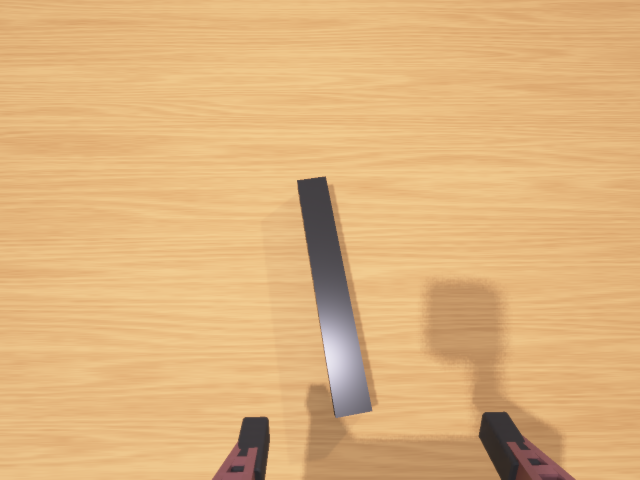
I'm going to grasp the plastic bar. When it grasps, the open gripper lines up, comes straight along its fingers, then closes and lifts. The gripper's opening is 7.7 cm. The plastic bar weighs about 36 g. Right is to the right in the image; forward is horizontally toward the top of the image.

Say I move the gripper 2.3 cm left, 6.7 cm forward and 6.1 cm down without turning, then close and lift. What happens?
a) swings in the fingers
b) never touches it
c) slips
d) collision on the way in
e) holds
e

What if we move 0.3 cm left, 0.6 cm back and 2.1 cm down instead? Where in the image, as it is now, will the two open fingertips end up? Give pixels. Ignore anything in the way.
(267, 440) and (453, 436)

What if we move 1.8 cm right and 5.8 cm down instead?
(317, 414) and (465, 411)

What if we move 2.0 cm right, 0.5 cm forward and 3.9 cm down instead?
(322, 405) and (484, 402)

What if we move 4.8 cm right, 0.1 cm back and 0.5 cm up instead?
(403, 434) and (619, 429)
